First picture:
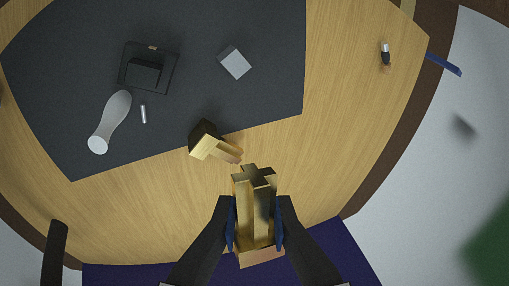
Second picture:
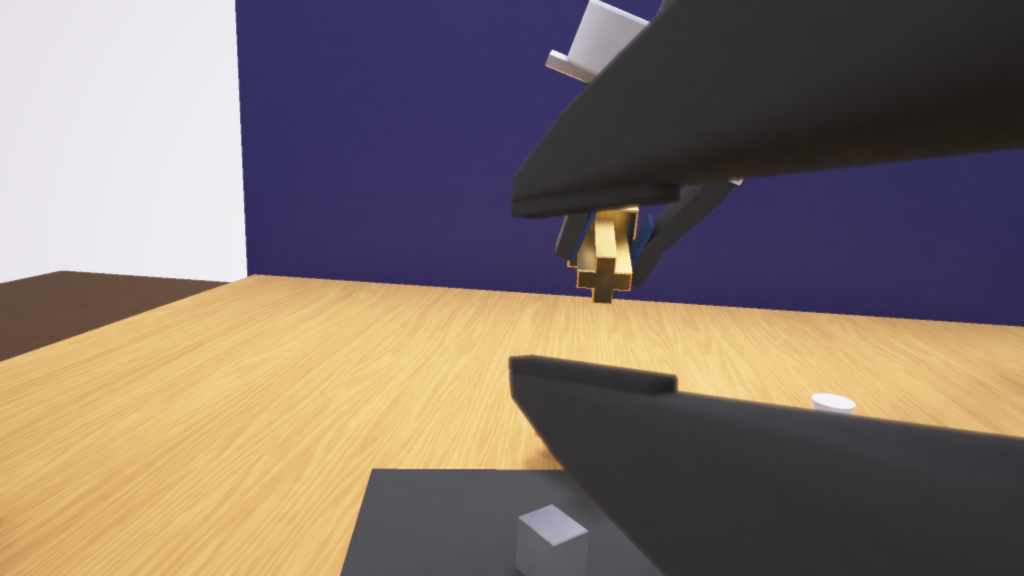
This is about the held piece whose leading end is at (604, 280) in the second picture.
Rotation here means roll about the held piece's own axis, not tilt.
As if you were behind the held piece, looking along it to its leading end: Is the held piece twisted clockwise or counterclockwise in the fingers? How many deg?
clockwise, 19.6°
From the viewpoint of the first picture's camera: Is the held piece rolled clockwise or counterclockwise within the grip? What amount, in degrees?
counterclockwise, 19.6°
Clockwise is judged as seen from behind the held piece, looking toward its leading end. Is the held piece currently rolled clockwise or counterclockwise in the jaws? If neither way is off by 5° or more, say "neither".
clockwise
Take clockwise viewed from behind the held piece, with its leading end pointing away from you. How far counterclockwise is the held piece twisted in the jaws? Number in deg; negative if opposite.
-19.6
